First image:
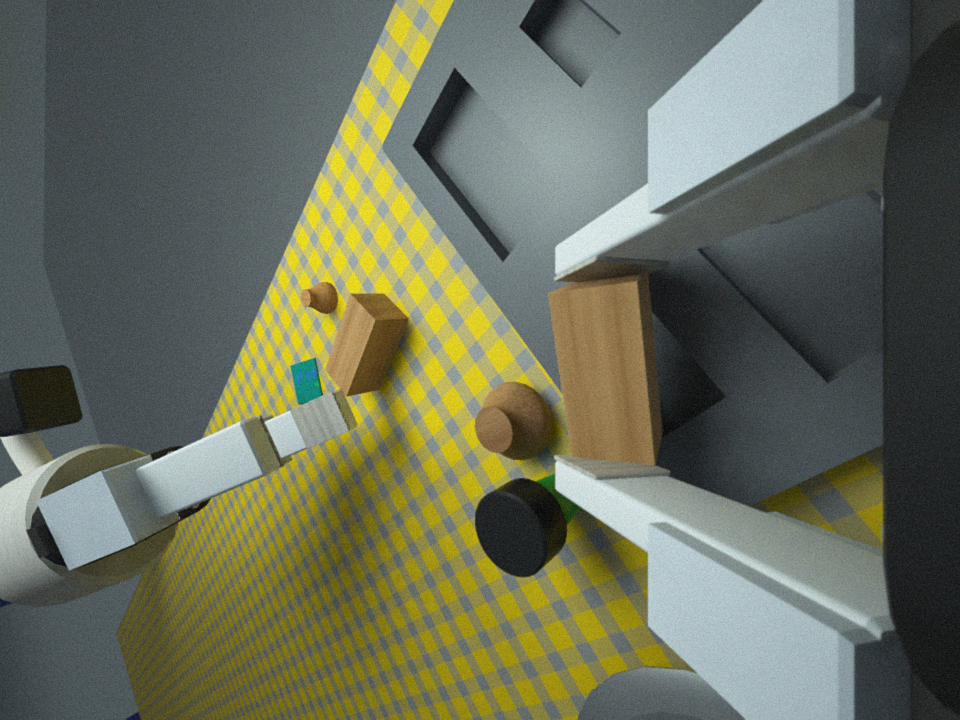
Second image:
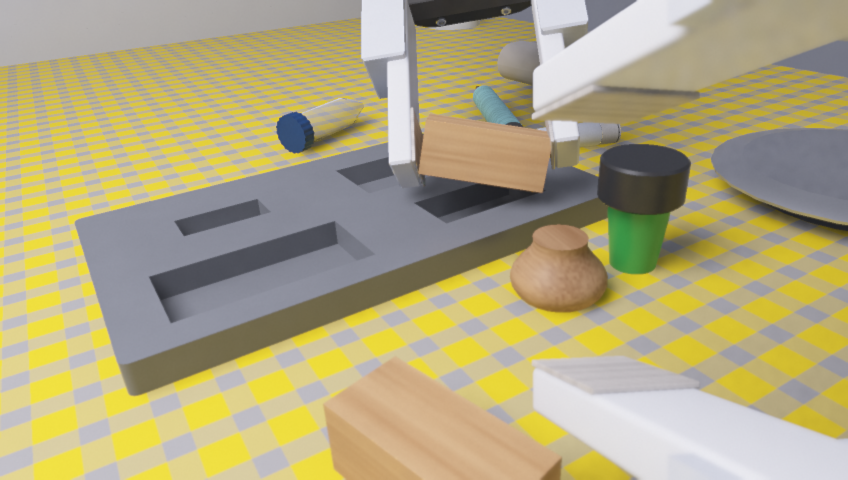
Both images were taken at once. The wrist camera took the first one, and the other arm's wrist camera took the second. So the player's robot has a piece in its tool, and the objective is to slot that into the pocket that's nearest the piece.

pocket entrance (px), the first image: (636, 354)
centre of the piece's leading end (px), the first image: (616, 357)
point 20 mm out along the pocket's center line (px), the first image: (614, 361)
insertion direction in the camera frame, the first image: [0.63, -0.13, 0.77]
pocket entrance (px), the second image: (480, 196)
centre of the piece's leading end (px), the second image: (479, 177)
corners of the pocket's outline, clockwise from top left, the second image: (413, 202), (509, 173), (545, 190), (446, 223)
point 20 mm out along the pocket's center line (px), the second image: (479, 155)
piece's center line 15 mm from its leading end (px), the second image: (485, 144)
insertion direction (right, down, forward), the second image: [0.05, 0.88, 0.47]
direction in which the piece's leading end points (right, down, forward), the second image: [-0.14, 0.94, 0.31]
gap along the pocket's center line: 10.9 mm
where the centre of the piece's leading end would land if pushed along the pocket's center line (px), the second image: (480, 199)
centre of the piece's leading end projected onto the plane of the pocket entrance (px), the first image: (627, 354)
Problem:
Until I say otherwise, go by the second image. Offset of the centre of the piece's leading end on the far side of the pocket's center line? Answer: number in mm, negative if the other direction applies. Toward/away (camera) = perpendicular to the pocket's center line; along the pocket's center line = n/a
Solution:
-3.2
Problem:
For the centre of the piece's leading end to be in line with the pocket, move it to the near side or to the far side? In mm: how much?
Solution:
3.2 mm to the far side
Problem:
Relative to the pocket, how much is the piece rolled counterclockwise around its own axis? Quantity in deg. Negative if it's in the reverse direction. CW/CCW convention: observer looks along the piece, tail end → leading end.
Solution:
-36.9
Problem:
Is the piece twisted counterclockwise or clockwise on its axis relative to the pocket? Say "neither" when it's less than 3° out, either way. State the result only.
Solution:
clockwise
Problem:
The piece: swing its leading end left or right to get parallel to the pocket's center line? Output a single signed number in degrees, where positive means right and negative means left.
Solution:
+10.0
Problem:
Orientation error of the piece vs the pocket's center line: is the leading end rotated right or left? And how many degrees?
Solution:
10.0° left
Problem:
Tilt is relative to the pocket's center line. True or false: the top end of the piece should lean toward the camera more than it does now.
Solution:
True
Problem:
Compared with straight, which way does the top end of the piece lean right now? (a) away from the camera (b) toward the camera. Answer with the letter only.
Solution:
a
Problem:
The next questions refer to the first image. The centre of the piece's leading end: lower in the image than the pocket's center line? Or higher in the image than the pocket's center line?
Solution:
higher
